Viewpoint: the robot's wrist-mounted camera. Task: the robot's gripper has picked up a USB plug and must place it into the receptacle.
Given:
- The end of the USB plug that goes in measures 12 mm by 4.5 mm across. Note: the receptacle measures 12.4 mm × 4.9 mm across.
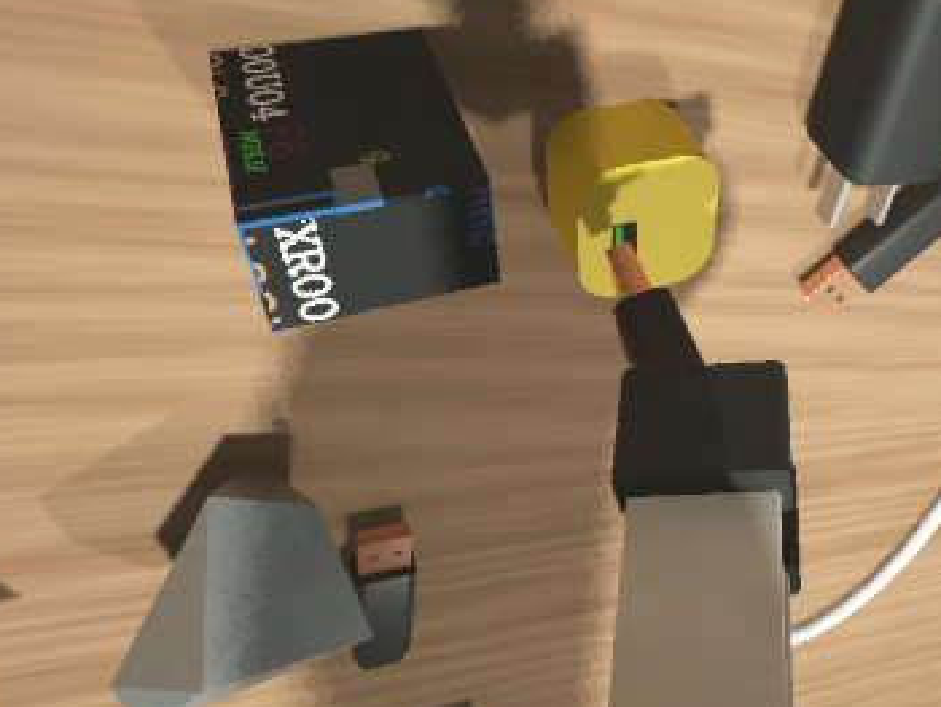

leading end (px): (622, 267)
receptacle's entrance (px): (624, 249)
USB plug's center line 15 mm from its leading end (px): (651, 331)
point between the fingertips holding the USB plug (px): (716, 434)
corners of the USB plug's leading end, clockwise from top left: (604, 249), (629, 240), (639, 285), (615, 293)
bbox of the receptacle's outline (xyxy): [611, 220, 637, 277]
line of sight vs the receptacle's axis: 44°
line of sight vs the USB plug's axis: 49°

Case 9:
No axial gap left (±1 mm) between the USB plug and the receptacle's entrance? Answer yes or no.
no
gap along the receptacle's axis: 10.4 mm
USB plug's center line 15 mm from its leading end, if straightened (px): (654, 325)
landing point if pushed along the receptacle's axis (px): (602, 231)

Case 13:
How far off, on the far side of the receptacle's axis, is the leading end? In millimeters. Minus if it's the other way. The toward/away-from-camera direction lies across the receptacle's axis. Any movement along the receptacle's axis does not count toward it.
-6.5

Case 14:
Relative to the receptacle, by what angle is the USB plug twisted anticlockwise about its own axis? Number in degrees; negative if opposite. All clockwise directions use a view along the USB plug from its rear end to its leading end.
+12

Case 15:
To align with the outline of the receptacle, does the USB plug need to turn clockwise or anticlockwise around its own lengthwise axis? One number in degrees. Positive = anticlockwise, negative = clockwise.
-12

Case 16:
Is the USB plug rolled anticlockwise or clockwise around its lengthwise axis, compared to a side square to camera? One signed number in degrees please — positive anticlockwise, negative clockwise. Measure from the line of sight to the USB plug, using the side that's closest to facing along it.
-7

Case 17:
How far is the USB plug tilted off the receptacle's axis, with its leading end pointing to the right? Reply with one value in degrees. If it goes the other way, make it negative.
+3
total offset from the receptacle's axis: 6.8 mm
